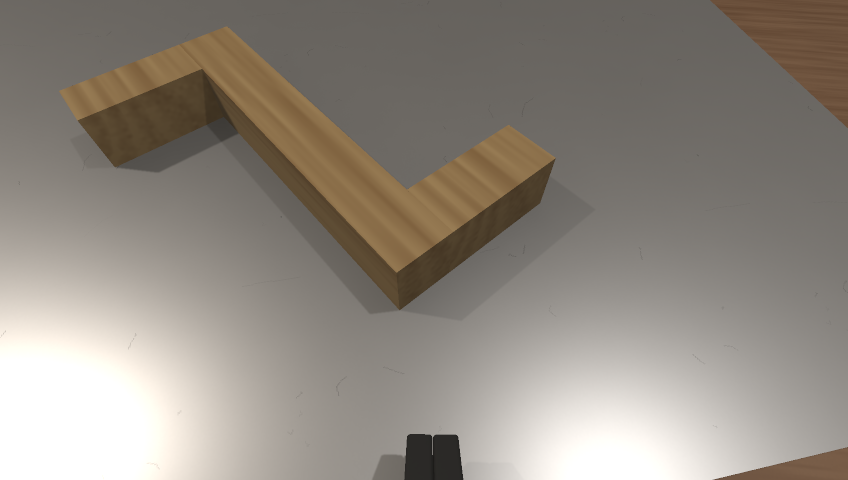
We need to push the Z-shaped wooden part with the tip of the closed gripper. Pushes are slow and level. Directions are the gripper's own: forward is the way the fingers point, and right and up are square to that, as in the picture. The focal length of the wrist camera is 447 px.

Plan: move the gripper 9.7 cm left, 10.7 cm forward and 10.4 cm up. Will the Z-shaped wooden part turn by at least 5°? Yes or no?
No
